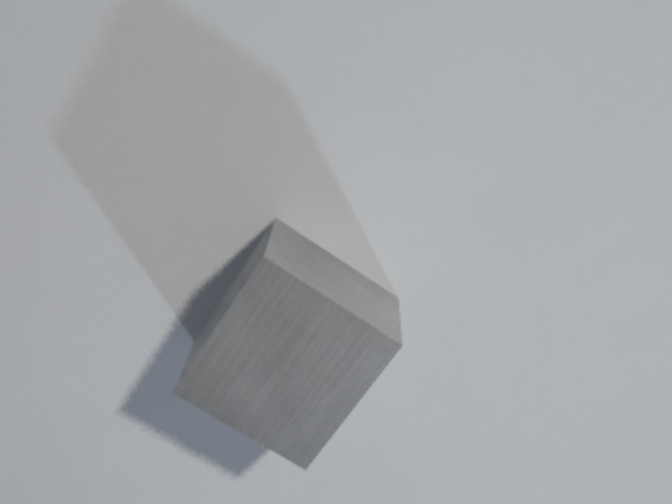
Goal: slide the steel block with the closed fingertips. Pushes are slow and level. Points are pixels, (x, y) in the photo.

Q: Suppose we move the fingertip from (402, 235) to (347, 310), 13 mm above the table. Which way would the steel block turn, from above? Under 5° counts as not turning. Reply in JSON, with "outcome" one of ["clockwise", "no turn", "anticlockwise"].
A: {"outcome": "clockwise"}
